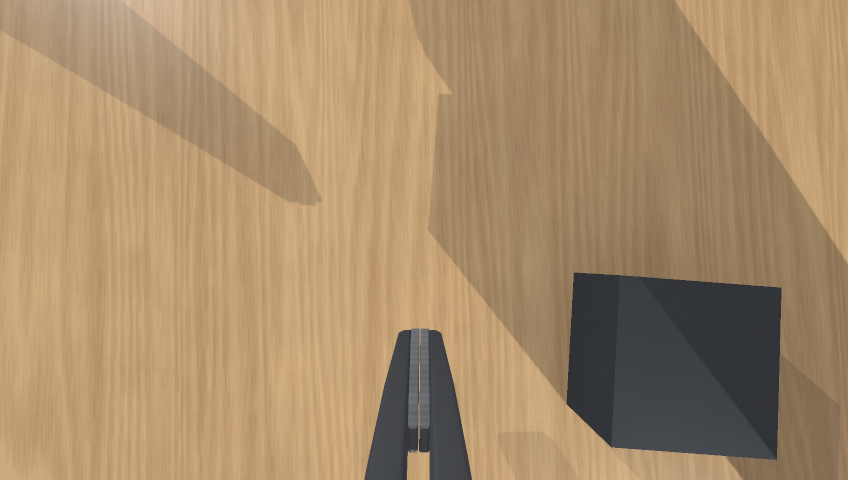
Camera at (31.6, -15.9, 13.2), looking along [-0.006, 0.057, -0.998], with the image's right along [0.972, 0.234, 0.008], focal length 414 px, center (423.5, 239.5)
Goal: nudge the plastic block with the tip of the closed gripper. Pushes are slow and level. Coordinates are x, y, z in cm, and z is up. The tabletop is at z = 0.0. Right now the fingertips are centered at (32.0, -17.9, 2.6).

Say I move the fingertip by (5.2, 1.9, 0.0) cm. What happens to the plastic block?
It slides, and turns clockwise by about 5° (seen from above).

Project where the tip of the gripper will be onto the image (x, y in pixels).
(636, 314)

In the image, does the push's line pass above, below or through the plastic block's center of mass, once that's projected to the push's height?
Above it

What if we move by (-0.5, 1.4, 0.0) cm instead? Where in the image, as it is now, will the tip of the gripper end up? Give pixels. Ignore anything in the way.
(415, 282)
